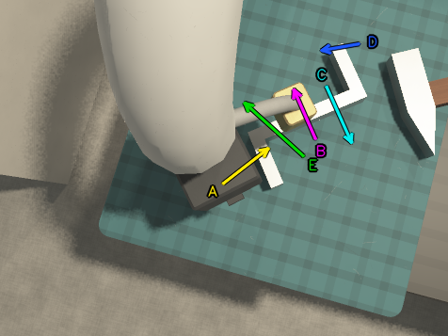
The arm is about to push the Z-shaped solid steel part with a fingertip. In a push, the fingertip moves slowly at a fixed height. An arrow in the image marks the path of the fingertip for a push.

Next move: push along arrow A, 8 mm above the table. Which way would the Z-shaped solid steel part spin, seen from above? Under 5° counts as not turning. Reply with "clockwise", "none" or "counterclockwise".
none

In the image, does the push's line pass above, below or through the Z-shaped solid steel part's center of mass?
Through it

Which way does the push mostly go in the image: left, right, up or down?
right

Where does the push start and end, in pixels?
From (223, 183) to (267, 148)
